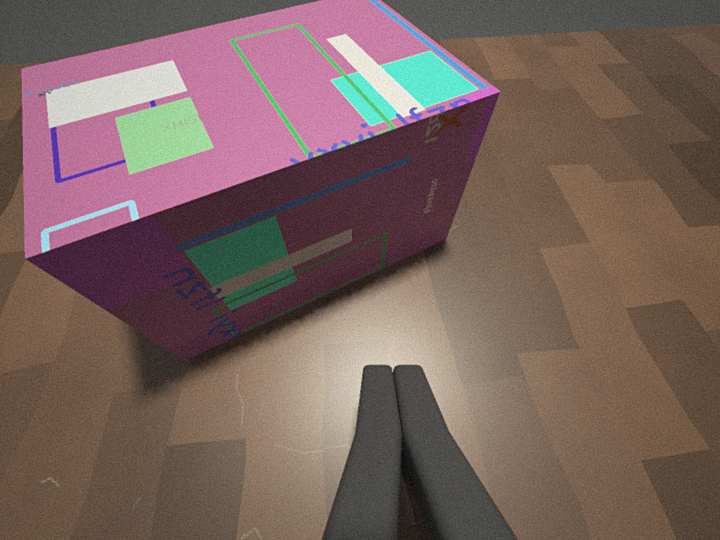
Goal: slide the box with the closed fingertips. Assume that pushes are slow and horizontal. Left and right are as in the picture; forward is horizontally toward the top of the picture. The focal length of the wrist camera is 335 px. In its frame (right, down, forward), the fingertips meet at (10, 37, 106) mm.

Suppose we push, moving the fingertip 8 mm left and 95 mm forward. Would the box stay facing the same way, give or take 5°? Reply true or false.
false

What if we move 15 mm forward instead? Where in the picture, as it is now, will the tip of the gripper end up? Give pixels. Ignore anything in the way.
(390, 340)

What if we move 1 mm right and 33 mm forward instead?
(390, 294)
